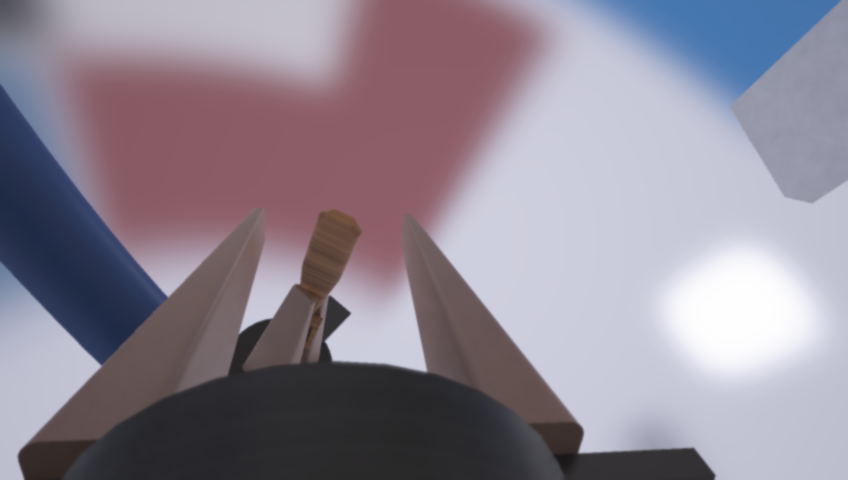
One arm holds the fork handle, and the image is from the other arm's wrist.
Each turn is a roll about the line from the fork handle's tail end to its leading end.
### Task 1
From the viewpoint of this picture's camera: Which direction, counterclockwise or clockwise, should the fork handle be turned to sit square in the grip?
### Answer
Clockwise
